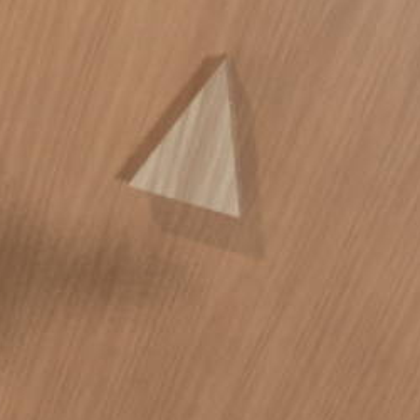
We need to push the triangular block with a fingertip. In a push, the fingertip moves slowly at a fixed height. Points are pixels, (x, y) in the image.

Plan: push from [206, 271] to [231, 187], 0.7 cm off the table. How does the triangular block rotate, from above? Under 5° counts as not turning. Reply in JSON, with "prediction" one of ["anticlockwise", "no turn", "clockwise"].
{"prediction": "anticlockwise"}
